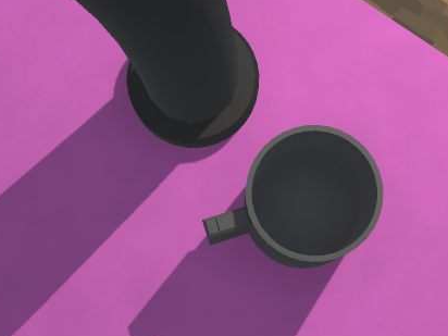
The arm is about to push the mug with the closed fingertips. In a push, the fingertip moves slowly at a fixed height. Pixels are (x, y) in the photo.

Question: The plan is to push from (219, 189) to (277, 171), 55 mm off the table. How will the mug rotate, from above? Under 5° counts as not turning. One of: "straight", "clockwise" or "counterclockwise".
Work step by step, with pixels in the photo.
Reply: In the photo, it goes mostly right.
The center of mass is at (298, 205).
The push's line passes above the center of mass.
Pushing right, above the center of mass, turns it clockwise.
Answer: clockwise
